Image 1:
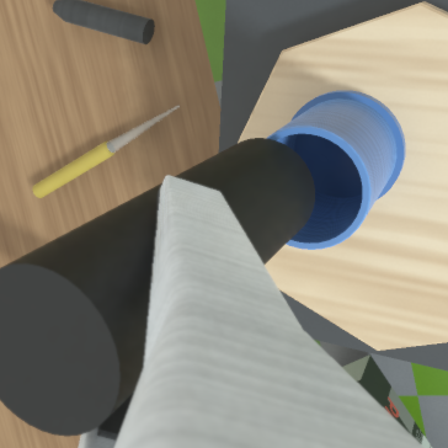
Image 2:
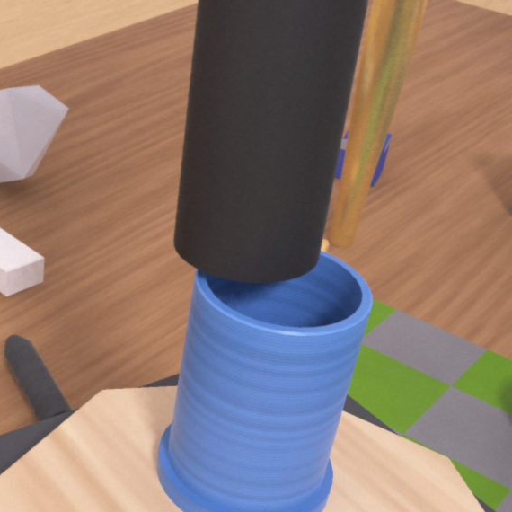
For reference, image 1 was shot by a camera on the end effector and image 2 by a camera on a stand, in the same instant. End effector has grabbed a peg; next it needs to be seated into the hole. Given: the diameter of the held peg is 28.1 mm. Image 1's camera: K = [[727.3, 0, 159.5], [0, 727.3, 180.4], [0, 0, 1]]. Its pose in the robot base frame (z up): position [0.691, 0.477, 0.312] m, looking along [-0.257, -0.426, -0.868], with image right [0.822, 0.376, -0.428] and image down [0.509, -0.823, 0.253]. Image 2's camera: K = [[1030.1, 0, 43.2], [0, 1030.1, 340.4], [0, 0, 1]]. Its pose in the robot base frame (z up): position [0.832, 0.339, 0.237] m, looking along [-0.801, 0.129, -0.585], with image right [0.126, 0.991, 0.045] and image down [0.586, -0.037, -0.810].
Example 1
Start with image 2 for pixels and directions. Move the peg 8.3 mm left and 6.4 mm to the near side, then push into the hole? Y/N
No. That move goes the wrong way. Swing the peg's back end 2.0° to the near side, pivoting on its tip. Shift the peg 8.3 mm right and 6.4 mm to the near side. Then push it straight in.
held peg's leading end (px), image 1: [262, 190]
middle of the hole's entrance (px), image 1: [304, 189]
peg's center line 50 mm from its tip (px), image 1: [176, 253]
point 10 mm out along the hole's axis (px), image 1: [294, 200]
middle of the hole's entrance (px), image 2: [283, 282]
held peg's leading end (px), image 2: [245, 246]
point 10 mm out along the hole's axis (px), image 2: [293, 237]
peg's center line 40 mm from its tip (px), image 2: [275, 42]
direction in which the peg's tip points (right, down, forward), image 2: [-0.02, 0.83, 0.55]
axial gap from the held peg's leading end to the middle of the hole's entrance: 2.7 mm
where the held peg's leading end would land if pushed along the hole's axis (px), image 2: [243, 258]
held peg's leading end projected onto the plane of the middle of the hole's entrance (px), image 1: [265, 187]
